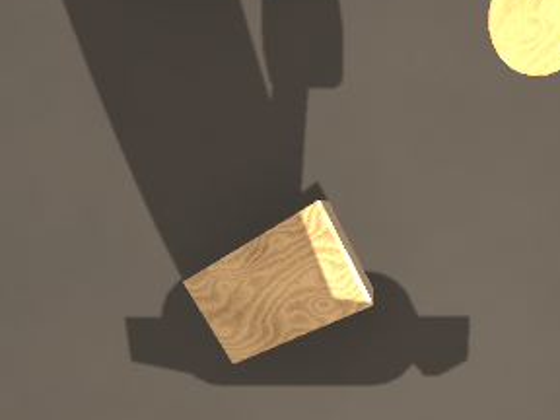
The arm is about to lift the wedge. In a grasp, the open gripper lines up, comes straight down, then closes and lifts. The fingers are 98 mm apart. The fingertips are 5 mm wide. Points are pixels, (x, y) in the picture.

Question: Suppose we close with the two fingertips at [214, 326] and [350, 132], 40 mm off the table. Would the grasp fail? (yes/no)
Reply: yes
